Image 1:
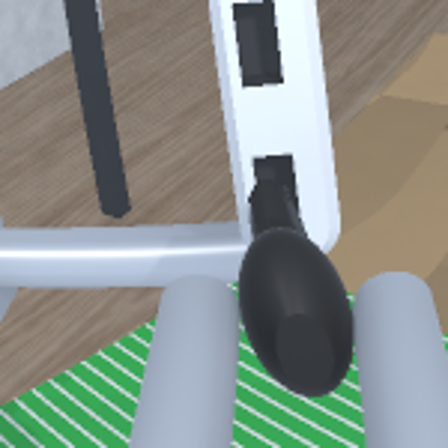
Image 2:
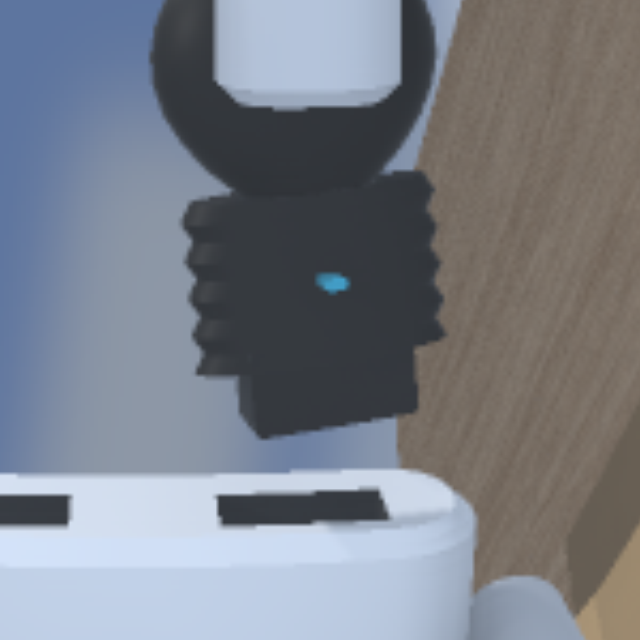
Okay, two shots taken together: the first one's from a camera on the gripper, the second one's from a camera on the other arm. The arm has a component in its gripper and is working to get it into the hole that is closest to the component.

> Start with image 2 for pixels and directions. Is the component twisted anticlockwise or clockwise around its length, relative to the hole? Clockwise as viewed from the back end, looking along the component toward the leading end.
Anticlockwise
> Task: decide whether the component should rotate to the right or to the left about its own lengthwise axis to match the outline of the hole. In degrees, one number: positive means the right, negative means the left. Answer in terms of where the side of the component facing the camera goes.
-8
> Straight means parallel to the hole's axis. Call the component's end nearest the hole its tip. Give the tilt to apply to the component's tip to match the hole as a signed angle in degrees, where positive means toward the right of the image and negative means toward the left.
-6°
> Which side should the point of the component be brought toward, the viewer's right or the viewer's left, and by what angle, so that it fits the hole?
The viewer's left, 6°
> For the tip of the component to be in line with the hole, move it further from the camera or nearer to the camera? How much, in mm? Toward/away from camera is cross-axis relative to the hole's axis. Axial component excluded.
0 mm
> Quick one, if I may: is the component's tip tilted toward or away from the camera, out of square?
Toward
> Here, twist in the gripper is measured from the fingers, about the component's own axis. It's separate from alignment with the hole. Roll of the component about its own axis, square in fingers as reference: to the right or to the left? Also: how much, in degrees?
Right, 14 degrees
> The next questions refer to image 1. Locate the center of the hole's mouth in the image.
(277, 193)
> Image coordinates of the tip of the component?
(278, 227)
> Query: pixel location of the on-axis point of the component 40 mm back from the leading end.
(300, 333)
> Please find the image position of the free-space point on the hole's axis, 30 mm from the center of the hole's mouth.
(275, 277)
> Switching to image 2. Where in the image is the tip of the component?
(329, 418)
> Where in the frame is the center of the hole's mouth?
(301, 507)
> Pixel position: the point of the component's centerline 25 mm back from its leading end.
(304, 150)
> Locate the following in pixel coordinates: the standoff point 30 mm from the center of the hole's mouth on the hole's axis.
(308, 198)
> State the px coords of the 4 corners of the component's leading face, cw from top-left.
(244, 421), (393, 396), (414, 413), (260, 440)
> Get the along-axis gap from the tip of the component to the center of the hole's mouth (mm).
9 mm
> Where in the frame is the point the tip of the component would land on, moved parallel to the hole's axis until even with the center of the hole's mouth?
(326, 506)
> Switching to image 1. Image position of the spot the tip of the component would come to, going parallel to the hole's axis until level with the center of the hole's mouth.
(278, 204)
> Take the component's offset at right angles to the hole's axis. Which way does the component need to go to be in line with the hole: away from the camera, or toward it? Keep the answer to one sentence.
It needs to go toward the camera.
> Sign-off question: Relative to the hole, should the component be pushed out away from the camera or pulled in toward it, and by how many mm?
In toward the camera, 2 mm
